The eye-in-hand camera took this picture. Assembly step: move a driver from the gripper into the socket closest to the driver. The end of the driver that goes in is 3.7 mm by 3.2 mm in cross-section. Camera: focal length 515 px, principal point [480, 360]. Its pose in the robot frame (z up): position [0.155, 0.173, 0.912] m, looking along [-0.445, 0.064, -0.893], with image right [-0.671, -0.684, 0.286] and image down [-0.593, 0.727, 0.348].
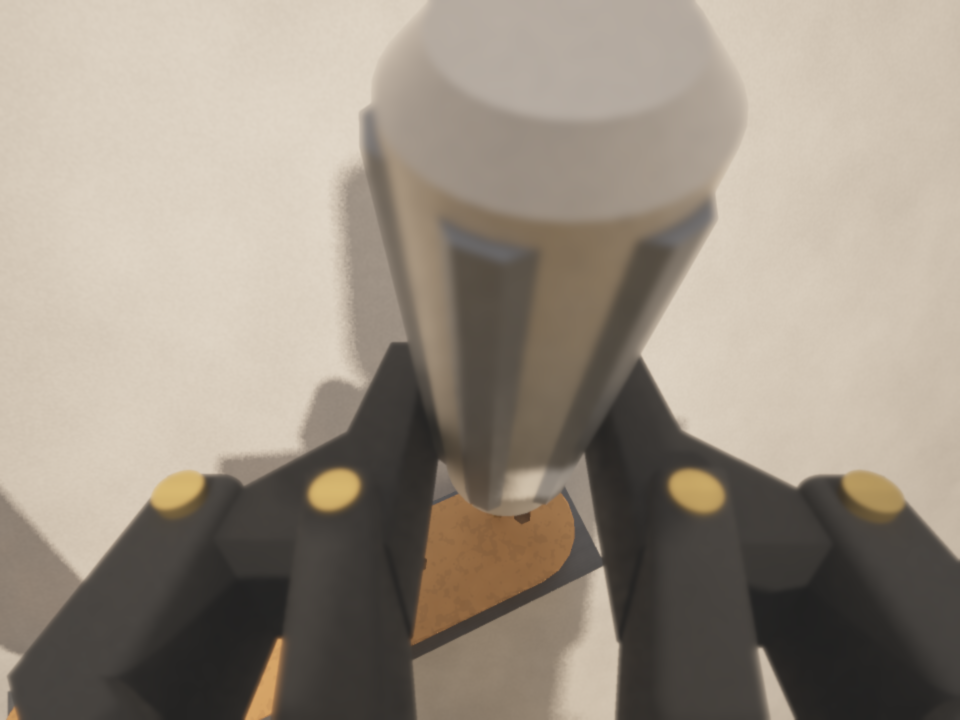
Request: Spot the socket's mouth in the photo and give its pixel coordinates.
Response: [522, 515]
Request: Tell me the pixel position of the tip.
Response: [497, 511]
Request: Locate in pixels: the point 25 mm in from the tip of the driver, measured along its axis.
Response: [500, 486]
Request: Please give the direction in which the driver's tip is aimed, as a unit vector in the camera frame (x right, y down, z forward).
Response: [0.00, 0.47, 0.88]
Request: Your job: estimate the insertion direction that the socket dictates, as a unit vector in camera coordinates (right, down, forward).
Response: [0.04, 0.45, 0.89]
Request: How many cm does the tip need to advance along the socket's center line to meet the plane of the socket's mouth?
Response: Can't tell exactly when looking along the axis: roughly 0.00 to 1.20 cm. A side view would help.
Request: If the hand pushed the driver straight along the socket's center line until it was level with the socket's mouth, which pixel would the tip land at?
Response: [497, 511]
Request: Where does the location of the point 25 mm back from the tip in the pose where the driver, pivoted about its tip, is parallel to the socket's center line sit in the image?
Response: [495, 488]
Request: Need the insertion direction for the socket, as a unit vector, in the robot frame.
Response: [-0.69, 0.36, -0.63]
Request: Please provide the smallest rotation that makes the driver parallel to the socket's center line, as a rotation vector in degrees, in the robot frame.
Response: [-1, 1, 2]
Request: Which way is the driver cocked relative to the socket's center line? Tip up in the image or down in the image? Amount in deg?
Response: 1° down
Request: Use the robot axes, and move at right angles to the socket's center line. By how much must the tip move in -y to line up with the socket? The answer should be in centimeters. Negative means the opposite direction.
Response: +0.37
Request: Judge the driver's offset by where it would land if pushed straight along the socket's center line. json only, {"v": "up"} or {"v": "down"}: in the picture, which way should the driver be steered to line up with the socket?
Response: {"v": "down"}
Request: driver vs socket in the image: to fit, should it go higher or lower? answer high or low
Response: low
